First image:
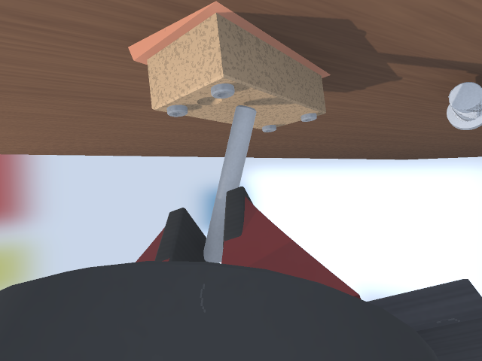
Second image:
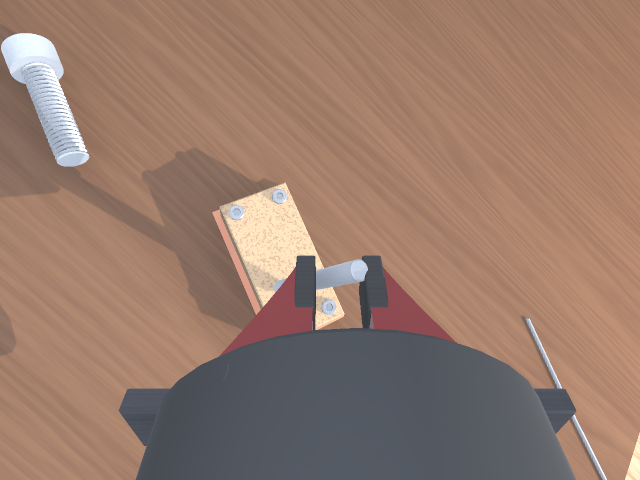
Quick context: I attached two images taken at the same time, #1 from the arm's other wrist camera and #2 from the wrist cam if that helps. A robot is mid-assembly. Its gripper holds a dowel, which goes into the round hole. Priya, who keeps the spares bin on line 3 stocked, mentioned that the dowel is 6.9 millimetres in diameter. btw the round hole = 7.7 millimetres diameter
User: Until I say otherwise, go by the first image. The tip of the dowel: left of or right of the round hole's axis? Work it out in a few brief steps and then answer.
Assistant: Leading end at [246, 107], round hole at [209, 101]
Gap along the axis ≈ 1.7 mm
Pushed straight in, it lands at [246, 102]
Its miss has a component of 36.1 px right
Scale that way ≈ 3.16 px/mm
Offset = 36.1 / 3.16 = 11.4 mm
Final answer: Right

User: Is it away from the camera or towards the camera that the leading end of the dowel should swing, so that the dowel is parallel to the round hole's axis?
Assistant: Away

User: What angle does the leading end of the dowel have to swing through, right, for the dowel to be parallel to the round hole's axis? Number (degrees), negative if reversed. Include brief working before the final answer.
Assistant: Leading end at [246, 107]
50 mm back along its center line: [213, 253]
If it were straight, that would be at [264, 262]
The difference has a component of 50.5 px left
At about 3.04 px/mm, that's 50.5 / 3.04 = 16.6 mm
Its rear end leans asin(16.6 / 50) = 19° that way, so its leading end points right
Final answer: -19

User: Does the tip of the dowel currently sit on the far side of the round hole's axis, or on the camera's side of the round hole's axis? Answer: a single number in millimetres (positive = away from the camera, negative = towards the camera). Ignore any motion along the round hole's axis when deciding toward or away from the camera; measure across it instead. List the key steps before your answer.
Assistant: Leading end at [246, 107], round hole at [209, 101]
Gap along the axis ≈ 1.7 mm
Pushed straight in, it lands at [246, 102]
Its miss has a component of 5.4 px away from the camera
Scale that way ≈ 1.03 px/mm
Offset = 5.4 / 1.03 = 5.2 mm
Final answer: 5.2
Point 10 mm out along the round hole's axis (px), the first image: [213, 133]
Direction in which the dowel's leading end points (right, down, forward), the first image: [0.22, -0.97, -0.09]
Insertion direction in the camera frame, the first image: [-0.11, -0.99, 0.05]
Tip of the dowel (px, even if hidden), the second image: [280, 288]
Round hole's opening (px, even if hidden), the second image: [302, 307]
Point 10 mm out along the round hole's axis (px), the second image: [307, 307]
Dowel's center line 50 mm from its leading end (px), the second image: [355, 271]
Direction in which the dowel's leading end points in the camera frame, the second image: [-0.55, 0.21, 0.81]
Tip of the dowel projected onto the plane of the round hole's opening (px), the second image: [280, 288]
